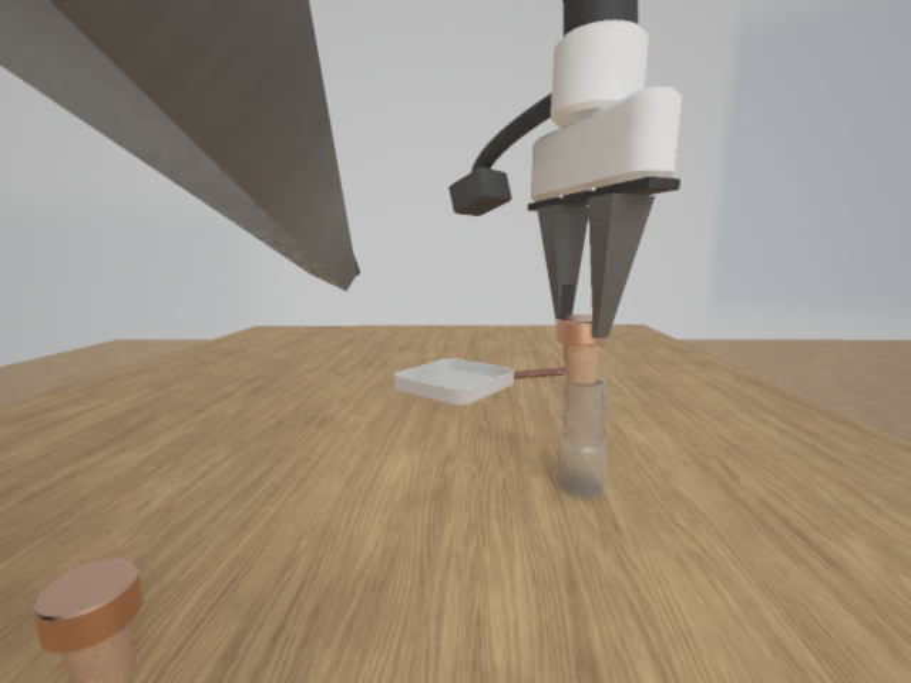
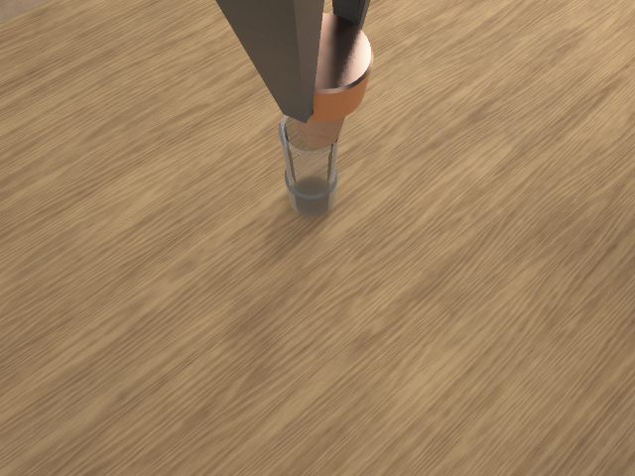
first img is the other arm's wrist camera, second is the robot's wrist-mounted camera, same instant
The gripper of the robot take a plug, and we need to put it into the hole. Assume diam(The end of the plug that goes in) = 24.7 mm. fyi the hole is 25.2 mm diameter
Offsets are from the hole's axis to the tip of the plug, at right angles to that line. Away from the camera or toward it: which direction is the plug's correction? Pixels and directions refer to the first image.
Away from the camera.

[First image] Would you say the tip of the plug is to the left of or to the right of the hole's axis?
left

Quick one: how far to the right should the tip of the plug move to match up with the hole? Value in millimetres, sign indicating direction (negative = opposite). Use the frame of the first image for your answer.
3

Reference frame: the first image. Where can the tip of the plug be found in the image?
(580, 379)

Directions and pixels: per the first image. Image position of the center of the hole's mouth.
(585, 381)

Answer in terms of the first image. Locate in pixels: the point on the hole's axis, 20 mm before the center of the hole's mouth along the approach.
(586, 354)

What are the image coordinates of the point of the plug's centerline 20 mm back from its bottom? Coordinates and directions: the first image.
(581, 352)

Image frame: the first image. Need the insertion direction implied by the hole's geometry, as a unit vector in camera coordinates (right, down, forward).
[0.02, 0.98, 0.20]

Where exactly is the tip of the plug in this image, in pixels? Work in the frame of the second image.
(318, 128)

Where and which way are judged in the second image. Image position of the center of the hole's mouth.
(309, 129)

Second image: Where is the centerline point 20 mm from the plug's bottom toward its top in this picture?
(320, 100)

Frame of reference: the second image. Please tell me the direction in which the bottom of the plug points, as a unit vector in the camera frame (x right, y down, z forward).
[-0.05, 0.27, 0.96]

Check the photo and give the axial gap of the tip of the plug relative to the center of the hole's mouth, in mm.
2

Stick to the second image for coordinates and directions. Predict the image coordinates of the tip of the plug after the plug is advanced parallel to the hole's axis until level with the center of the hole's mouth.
(318, 131)

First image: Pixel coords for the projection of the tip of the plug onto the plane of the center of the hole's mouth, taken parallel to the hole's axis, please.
(580, 382)
